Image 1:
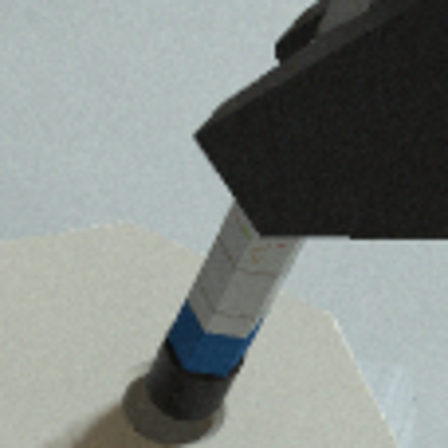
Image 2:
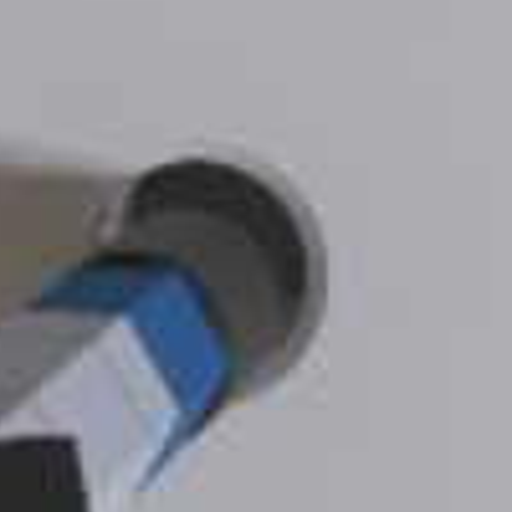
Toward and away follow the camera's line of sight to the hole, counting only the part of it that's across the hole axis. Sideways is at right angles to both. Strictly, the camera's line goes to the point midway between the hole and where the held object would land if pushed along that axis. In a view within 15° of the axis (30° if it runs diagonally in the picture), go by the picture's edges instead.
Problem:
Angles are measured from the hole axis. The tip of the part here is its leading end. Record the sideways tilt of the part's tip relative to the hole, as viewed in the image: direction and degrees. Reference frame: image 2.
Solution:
Right, 9°
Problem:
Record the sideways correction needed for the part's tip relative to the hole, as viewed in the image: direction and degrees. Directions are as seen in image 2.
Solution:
Left, 9°
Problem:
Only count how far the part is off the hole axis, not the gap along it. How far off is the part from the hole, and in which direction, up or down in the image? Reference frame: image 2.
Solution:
0.9 mm down
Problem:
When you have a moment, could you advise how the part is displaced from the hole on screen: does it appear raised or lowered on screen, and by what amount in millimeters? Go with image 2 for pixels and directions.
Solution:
Lowered, 0.9 mm
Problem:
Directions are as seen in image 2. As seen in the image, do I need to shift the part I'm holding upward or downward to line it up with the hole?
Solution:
upward
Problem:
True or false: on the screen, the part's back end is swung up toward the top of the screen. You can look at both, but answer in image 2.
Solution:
False
